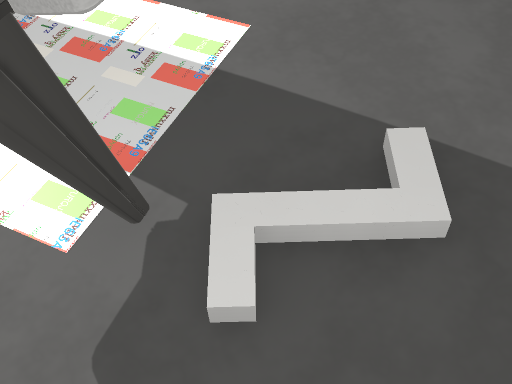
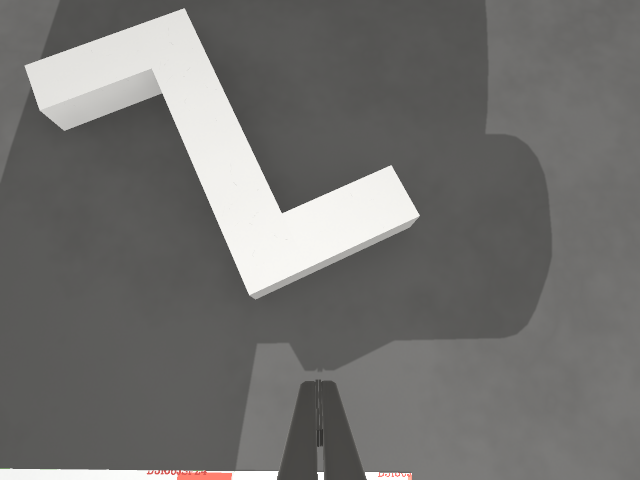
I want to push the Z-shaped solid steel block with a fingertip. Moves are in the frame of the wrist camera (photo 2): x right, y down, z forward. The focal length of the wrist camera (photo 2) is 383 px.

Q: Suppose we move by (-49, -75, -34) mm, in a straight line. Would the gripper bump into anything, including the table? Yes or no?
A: No

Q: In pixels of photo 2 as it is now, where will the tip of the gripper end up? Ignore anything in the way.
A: (105, 119)

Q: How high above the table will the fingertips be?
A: 59 mm
